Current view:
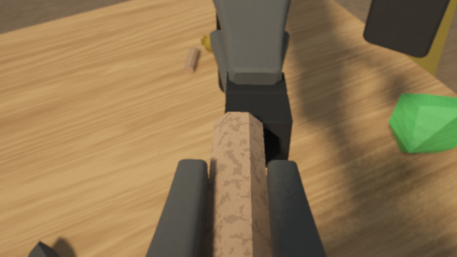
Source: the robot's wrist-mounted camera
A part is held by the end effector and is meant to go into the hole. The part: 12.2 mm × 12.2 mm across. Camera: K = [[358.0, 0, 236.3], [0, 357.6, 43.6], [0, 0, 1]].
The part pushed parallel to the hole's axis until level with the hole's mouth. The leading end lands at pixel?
(237, 124)
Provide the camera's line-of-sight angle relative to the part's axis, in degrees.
44
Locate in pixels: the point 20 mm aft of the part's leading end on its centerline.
(237, 199)
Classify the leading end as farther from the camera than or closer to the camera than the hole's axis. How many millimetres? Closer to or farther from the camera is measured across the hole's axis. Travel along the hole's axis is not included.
8 mm closer
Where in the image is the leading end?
(237, 130)
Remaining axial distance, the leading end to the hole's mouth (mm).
2 mm
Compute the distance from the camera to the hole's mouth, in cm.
10.2 cm
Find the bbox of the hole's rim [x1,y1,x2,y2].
[233, 128, 281, 162]
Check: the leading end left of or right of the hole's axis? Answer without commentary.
left
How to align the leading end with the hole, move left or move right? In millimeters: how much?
5 mm right
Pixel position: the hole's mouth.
(257, 146)
